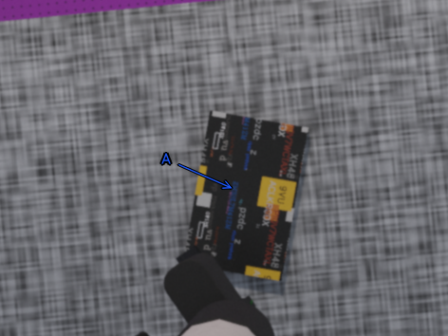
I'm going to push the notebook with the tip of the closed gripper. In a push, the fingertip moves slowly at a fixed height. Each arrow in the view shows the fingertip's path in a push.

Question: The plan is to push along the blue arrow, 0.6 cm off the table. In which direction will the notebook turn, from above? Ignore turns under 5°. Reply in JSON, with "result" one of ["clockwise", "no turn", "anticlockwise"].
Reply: {"result": "no turn"}

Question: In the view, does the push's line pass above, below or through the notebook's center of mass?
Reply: Through it

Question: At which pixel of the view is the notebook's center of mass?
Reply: [246, 195]

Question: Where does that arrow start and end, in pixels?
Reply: From [178, 164] to [230, 187]
